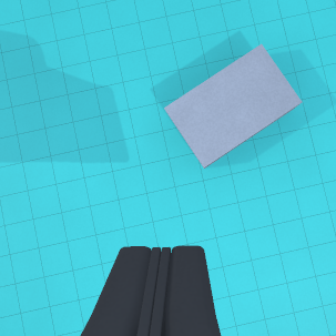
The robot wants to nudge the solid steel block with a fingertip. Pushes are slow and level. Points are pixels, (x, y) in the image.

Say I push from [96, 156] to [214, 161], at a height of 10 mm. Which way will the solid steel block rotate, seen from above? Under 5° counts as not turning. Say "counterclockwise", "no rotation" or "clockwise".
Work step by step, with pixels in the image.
In the image, it goes mostly right.
The center of mass is at [231, 108].
The push's line passes below the center of mass.
Pushing right, below the center of mass, turns it counterclockwise.
Answer: counterclockwise
